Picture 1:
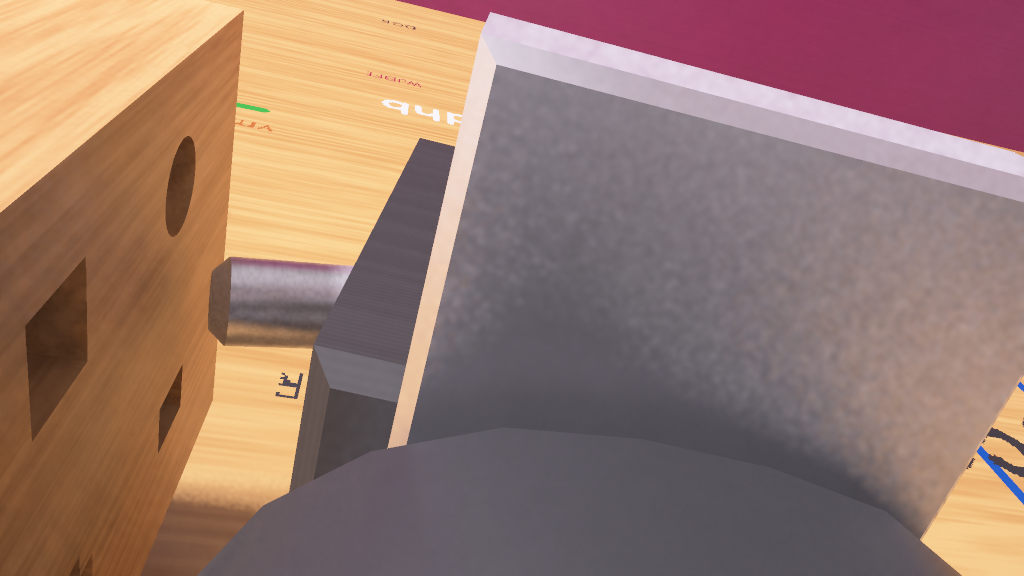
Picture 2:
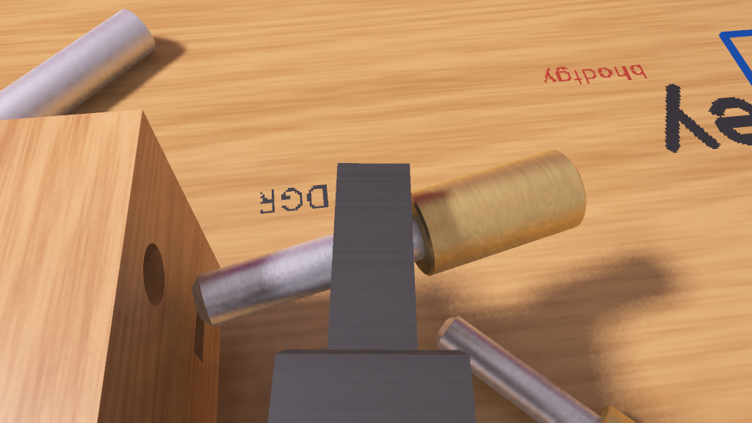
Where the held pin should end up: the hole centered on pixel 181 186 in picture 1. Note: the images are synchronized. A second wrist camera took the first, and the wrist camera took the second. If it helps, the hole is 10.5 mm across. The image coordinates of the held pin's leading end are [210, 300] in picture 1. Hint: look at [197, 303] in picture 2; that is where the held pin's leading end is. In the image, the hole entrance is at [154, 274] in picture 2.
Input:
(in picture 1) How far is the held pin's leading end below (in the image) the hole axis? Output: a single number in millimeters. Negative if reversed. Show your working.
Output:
Tip at [210, 300], hole at [181, 186]
Gap along the axis ≈ 3.6 mm
Pushed straight in, it lands at [176, 294]
Its miss has a component of 106.8 px down in the image
Scale that way ≈ 9.36 px/mm
Offset = 106.8 / 9.36 = 11.4 mm
Final answer: +11.4

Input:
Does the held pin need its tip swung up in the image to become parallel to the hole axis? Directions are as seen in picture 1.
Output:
yes

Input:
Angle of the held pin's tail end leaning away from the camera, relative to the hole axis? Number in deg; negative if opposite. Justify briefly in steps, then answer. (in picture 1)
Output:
If it were straight, the held pin would be seen about 80° from end-on
It's seen about 93° from end-on
Its tail end leans 93 - 80 = 13° away from the camera, so its tip points toward the camera
Final answer: +13

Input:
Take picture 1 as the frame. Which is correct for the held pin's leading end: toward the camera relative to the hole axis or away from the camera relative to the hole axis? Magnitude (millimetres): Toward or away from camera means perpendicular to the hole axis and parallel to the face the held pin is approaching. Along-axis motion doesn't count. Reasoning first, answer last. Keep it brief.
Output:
Picture 1: tip at [210, 300], hole at [181, 186]
Picture 2: tip at [197, 303], hole at [154, 274]
Let g be the gap along the axis, d the offset away from picture 1's camera, and s the offset downward in picture 1
s ≈ 11.4 mm
In picture 1 it looks 4.8 mm out along the axis: 0.97 g + 0.23 d - 0.02 s = 4.8
In picture 2 it looks 6.0 mm across the axis (down is positive): -0.54 d + 0.84 s = 6.0
Solving: g = 3.6 mm, d = 6.6 mm
Final answer: away, 6.6 mm
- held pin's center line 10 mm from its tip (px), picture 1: [301, 305]
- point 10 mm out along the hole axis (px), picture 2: [215, 268]
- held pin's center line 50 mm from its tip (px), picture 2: [443, 225]
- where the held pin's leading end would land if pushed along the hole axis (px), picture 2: [177, 305]
